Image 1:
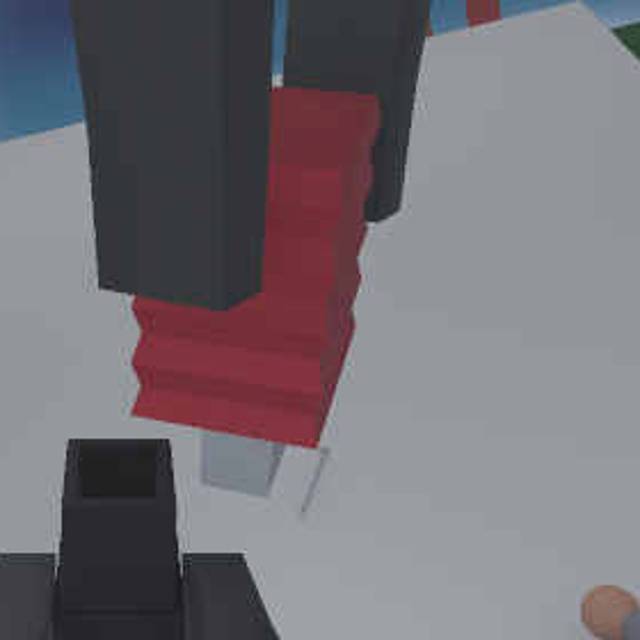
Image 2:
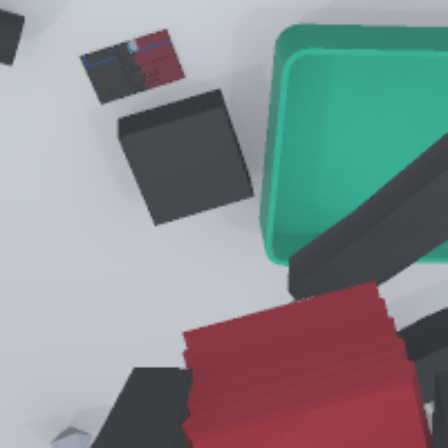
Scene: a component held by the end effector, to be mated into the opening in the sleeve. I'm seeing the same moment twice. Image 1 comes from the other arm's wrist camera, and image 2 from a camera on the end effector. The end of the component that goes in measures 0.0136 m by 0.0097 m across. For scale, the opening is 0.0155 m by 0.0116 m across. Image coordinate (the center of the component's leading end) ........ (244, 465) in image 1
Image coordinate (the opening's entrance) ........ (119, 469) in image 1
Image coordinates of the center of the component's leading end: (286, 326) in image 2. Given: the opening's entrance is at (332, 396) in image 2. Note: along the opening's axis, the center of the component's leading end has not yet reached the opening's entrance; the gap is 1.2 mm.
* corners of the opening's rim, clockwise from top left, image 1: (81, 444), (157, 444), (160, 497), (77, 497)
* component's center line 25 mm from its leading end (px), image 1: (255, 310)
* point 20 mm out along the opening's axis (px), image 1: (119, 342)
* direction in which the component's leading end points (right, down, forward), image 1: [0.00, 0.87, 0.49]
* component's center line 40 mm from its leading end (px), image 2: (311, 439)
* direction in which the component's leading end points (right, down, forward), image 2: [-0.12, -0.27, 0.96]
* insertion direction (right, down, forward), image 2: [-0.03, -0.33, 0.94]
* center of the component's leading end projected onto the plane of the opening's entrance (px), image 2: (286, 324)
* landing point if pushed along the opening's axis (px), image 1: (244, 472)
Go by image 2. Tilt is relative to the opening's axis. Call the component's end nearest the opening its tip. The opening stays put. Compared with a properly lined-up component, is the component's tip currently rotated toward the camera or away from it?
The tip is rotated 3° away from the camera.
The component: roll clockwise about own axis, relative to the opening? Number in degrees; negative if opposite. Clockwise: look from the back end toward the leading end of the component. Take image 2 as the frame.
19
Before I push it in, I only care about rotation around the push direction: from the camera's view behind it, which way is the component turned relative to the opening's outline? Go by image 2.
Clockwise
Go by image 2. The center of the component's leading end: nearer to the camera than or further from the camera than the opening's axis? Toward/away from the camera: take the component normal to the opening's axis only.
nearer
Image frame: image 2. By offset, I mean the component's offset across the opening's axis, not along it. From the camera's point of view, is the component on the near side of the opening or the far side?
The near side.
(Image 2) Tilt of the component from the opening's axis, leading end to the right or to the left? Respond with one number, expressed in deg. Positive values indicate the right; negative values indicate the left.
-5
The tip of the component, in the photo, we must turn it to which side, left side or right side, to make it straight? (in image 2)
right
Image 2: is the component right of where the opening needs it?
no
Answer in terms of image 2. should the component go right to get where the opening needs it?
yes
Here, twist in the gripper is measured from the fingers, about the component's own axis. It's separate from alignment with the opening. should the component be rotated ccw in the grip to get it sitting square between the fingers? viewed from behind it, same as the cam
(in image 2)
no
